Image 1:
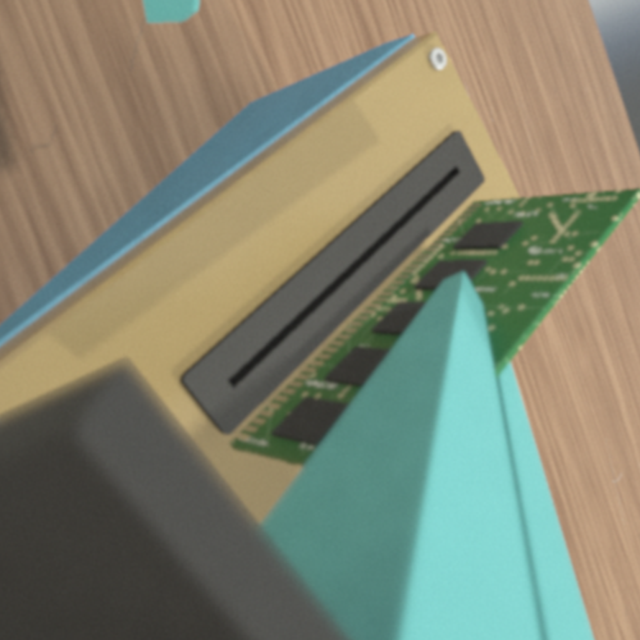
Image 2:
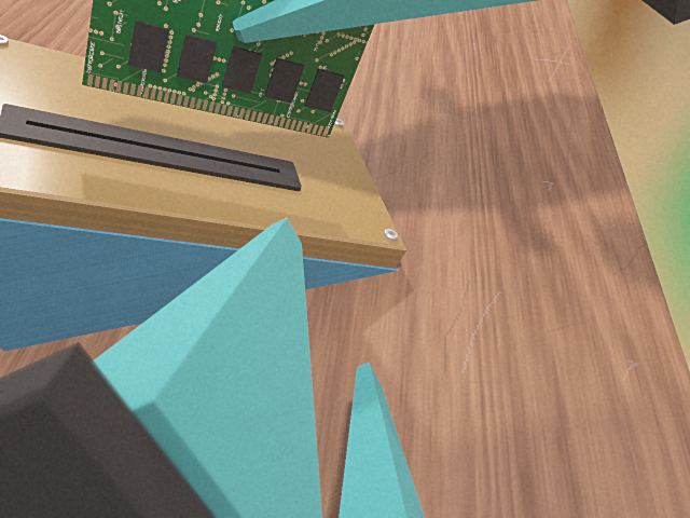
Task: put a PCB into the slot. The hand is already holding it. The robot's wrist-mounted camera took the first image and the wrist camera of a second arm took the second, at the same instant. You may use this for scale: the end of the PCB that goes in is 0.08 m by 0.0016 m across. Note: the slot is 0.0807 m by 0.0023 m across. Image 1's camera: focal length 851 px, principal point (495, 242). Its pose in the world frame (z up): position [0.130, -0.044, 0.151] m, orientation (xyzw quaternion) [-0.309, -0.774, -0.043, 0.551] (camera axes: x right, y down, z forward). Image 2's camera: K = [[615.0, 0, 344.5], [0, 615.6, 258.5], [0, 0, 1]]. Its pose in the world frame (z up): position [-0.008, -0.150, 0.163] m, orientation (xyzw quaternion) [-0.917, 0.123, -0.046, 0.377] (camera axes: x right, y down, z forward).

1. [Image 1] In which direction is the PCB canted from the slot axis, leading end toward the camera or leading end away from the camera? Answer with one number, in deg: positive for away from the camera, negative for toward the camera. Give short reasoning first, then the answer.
Leading end at (369, 308)
30 mm back along its center line: (473, 312)
If it were straight, that would be at (469, 311)
The difference has a component of 4.3 px away from the camera
At about 3.86 px/mm, that's 4.3 / 3.86 = 1.1 mm
Its back end leans asin(1.1 / 30) = 2° that way, so its leading end points toward the camera
Answer: -2
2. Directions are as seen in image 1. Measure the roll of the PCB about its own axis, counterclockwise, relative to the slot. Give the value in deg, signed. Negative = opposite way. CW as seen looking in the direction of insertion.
-1
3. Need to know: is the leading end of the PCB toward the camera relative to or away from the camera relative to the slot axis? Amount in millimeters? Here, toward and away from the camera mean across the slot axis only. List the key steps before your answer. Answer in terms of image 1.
Image 1: leading end at (369, 308), slot at (358, 263)
Image 2: leading end at (215, 112), slot at (164, 148)
Let g be the gap along the axis, d the offset away from image 1's camera, and s the offset downward in image 1
s ≈ 9.8 mm
In image 1 it looks 2.1 mm out along the axis: 0.6 g + 0.8 d - 0.03 s = 2.1
In image 2 it looks 12.3 mm across the axis (right is positive): -0.89 d + 0.46 s = 12.3
Solving: g = 15.7 mm, d = -8.8 mm
Answer: 8.8 mm toward
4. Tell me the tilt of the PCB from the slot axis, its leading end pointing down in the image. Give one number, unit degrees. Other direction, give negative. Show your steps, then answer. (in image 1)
Leading end at (369, 308)
30 mm back along its center line: (473, 312)
If it were straight, that would be at (469, 311)
The difference has a component of 1.2 px down in the image
At about 5.4 px/mm, that's 1.2 / 5.4 = 0.2 mm
Its back end leans asin(0.2 / 30) = 0° that way
Answer: 0
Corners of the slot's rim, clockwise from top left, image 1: (231, 376), (453, 167), (457, 174), (237, 384)
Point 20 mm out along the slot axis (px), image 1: (415, 261)
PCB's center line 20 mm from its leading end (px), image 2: (231, 55)
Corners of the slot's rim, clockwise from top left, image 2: (30, 120), (276, 168), (277, 172), (30, 125)
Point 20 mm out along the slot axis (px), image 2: (178, 95)
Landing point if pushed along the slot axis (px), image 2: (203, 152)
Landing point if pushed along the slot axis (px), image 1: (326, 306)
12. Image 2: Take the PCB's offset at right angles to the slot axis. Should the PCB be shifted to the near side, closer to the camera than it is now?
Yes
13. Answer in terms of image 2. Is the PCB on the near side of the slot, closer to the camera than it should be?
No
